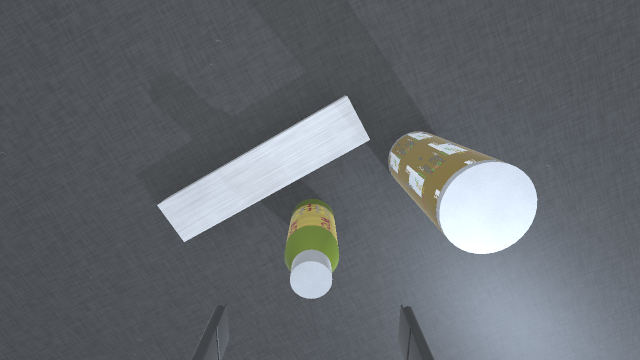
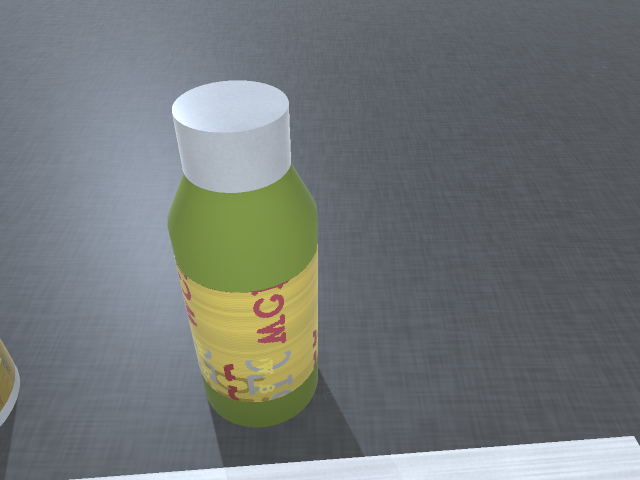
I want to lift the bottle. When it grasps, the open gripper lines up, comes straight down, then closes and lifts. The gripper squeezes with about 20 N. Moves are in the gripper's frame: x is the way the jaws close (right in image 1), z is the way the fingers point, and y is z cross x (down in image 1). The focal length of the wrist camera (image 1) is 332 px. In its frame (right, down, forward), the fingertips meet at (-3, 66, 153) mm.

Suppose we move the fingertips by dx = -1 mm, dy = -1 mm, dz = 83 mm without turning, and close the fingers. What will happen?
It slips out as the fingers close.

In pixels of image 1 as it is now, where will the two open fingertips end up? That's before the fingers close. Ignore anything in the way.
(257, 240) and (370, 241)
